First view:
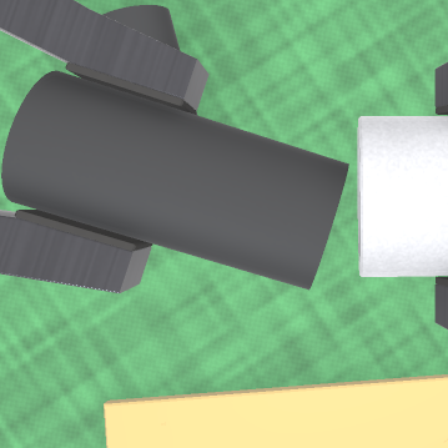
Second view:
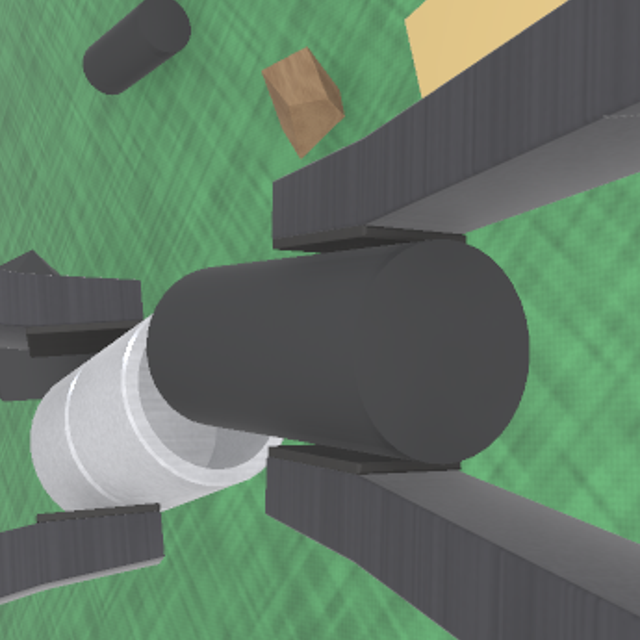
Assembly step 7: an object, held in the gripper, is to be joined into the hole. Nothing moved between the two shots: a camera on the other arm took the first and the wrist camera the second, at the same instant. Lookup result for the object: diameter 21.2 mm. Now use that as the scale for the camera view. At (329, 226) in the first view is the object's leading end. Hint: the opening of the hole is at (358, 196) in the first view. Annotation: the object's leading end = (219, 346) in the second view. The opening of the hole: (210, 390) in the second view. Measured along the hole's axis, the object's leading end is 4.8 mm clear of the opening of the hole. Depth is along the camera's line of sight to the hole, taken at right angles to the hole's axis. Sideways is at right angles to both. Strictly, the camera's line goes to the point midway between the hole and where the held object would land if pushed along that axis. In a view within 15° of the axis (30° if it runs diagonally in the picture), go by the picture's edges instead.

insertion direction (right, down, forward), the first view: [1.00, -0.01, 0.07]
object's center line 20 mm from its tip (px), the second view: (298, 348)
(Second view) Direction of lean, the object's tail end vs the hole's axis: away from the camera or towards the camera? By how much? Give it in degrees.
11° towards
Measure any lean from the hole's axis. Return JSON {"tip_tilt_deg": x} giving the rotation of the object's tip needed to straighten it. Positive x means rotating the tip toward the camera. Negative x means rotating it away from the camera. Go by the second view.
{"tip_tilt_deg": 11}
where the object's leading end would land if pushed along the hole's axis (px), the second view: (202, 356)
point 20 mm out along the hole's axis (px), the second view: (291, 347)
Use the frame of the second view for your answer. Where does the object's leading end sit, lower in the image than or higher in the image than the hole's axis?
higher
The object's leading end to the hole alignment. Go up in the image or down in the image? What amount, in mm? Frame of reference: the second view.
4.6 mm down
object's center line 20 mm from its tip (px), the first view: (207, 189)
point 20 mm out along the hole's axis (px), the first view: (234, 197)
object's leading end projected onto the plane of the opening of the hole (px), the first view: (359, 226)
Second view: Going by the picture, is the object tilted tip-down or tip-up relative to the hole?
tip-up
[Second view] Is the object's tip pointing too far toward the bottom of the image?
No
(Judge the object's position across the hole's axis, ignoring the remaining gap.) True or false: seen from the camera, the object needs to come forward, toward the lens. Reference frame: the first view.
False
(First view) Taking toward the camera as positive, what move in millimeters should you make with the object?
-0.6 mm
